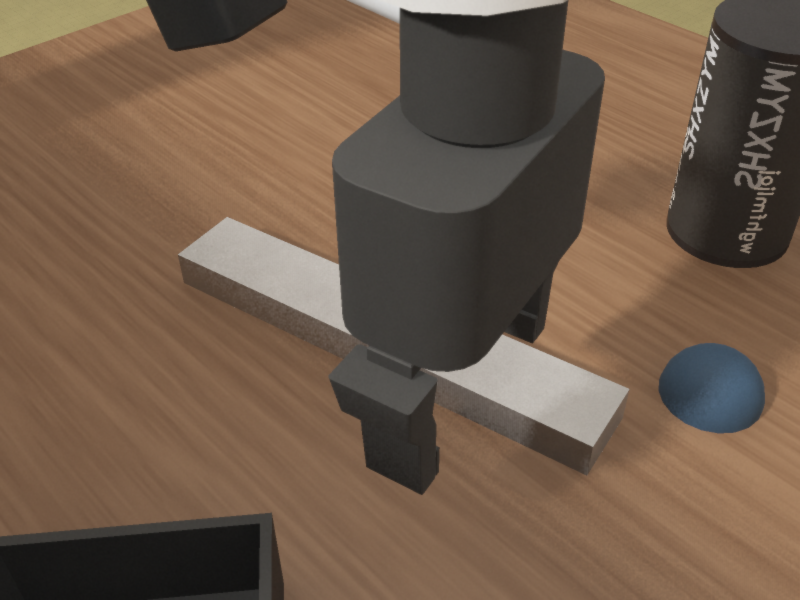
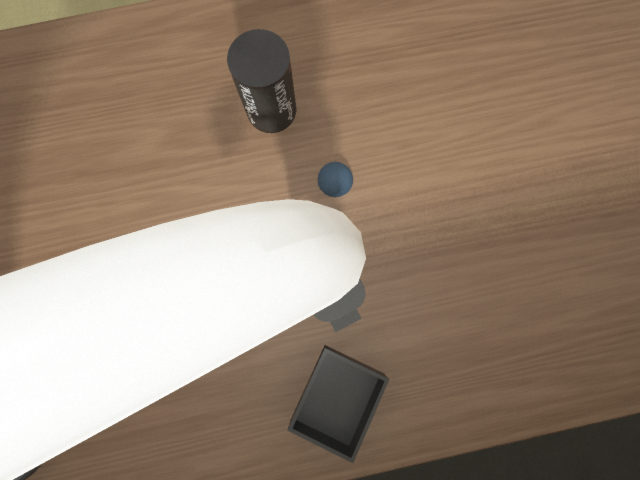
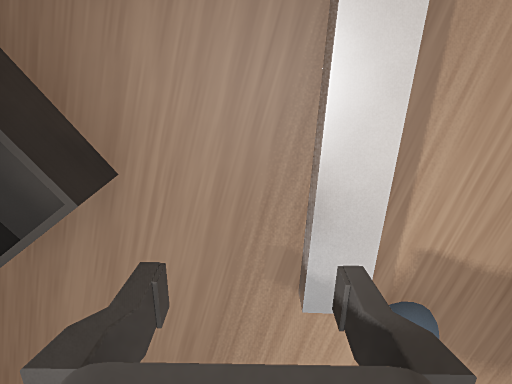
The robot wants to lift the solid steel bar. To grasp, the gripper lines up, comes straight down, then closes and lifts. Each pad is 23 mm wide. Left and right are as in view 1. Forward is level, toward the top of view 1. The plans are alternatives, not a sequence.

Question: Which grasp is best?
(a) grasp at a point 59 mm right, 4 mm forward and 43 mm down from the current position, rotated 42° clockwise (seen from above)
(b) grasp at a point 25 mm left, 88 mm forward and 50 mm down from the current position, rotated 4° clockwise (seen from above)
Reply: (b)

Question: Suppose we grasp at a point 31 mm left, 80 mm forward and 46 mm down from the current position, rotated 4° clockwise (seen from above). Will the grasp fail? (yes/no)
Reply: no

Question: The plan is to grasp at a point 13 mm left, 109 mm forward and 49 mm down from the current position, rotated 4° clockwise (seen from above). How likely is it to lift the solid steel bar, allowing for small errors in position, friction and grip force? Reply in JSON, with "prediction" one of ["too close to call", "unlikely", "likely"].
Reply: {"prediction": "unlikely"}

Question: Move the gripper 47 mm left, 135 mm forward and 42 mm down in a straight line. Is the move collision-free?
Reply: No.

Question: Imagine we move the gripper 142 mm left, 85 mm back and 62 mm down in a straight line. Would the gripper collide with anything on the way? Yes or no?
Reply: Yes

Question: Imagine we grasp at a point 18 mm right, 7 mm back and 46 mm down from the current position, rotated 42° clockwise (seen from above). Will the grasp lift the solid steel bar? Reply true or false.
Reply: false

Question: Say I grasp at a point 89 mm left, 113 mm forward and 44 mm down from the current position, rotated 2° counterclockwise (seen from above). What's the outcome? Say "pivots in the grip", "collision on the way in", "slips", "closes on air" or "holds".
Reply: pivots in the grip

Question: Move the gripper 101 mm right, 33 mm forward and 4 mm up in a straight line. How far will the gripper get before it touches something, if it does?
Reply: All the way

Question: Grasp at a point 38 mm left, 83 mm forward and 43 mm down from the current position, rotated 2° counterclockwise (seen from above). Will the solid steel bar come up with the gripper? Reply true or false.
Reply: true
